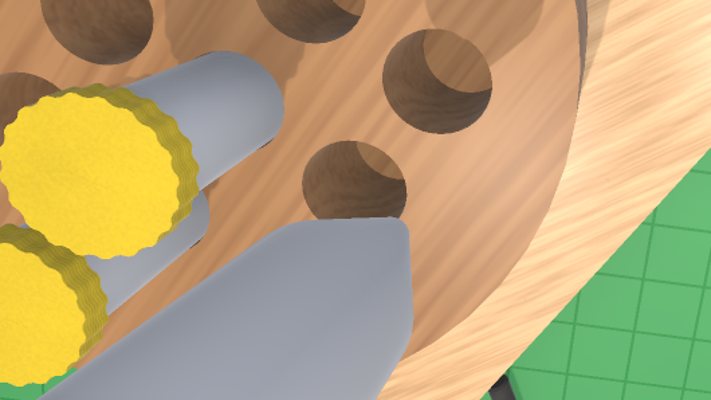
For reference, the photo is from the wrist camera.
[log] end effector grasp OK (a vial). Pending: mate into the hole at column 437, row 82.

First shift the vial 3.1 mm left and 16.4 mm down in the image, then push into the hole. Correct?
Not yet. That move goes the wrong way. Tilt the vial's back end 2.5 deg right and 6.6 deg down in the image, pivoting on its tip. Shift the vial 3.1 mm left and 16.4 mm up in the image. Then push it straight in.
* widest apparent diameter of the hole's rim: 112 px
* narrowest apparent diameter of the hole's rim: 103 px
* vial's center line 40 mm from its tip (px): (260, 375)
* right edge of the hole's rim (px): (492, 82)
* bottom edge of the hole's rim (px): (440, 134)
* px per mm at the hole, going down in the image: 3.7
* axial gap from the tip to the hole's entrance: 44.8 mm
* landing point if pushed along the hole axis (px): (452, 141)
